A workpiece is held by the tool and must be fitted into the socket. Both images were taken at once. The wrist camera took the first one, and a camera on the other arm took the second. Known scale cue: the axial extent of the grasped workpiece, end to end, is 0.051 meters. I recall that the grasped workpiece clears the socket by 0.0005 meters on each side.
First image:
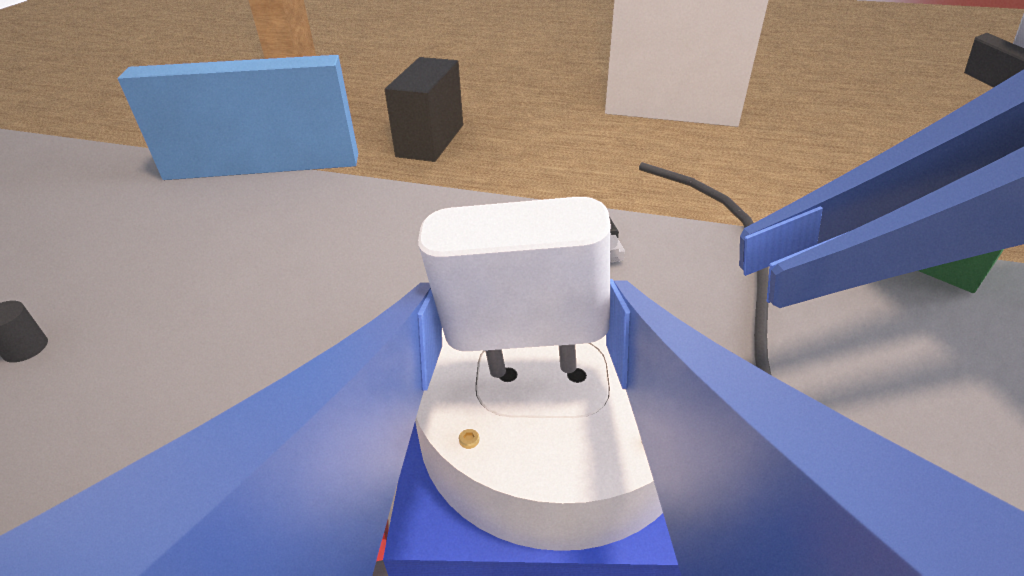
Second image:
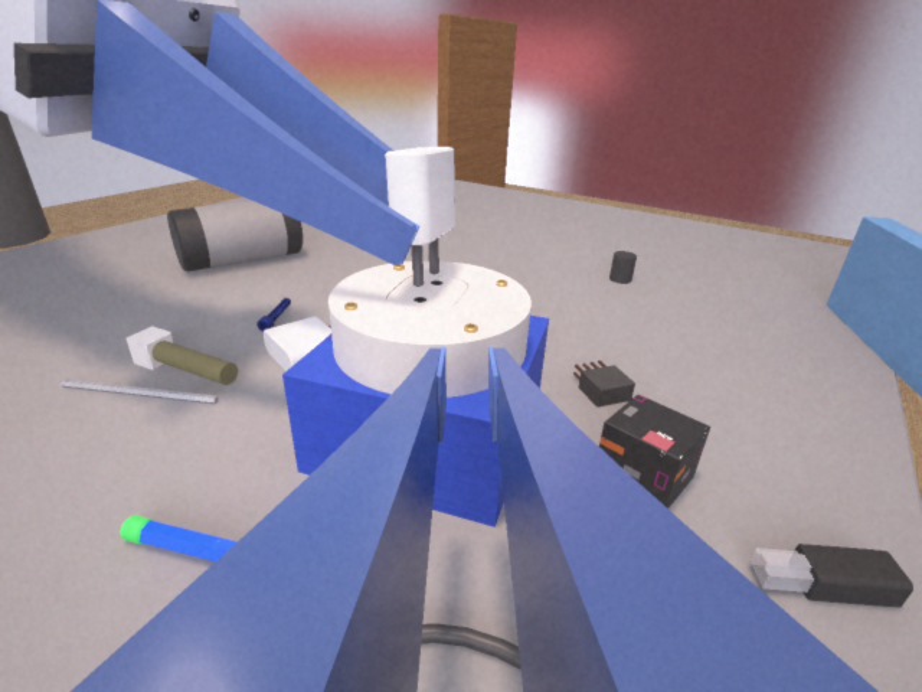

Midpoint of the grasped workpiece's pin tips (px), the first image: (533, 370)
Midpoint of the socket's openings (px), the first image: (542, 374)
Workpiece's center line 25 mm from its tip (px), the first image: (524, 306)
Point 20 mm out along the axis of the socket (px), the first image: (543, 322)
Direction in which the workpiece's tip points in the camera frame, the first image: [0.11, 0.71, 0.70]
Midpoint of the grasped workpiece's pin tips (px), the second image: (426, 279)
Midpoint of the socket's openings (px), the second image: (428, 291)
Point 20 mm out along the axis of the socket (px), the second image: (429, 244)
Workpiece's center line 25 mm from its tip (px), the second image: (424, 218)
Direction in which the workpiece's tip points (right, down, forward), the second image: [0.01, 0.92, 0.40]
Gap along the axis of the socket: 4.1 mm
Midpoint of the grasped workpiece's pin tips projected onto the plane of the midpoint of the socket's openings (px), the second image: (426, 288)
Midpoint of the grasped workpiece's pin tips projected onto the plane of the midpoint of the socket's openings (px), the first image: (533, 380)
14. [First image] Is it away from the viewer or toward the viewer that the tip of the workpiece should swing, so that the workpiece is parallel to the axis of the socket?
Toward
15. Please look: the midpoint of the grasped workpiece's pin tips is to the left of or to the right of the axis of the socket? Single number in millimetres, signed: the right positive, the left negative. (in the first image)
-2.5
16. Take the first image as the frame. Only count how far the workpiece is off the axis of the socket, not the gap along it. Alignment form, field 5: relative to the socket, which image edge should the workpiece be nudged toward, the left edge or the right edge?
Right edge
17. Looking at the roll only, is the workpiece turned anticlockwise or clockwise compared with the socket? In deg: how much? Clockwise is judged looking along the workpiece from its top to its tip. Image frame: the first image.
1 degree anticlockwise
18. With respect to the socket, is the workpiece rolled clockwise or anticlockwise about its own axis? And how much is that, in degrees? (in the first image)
1 degree anticlockwise
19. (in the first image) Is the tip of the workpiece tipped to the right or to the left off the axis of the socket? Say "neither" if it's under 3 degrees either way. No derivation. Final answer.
Right
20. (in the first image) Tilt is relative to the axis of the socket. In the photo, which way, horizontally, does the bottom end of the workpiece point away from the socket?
Right
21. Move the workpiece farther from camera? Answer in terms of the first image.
Yes
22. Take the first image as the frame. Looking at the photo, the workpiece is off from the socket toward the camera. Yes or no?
Yes
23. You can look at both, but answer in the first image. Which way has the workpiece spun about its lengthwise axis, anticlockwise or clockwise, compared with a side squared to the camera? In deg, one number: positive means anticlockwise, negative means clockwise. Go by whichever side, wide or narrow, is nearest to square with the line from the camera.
-5
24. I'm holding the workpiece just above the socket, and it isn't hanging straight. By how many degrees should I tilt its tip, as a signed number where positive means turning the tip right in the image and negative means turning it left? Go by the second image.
-2°
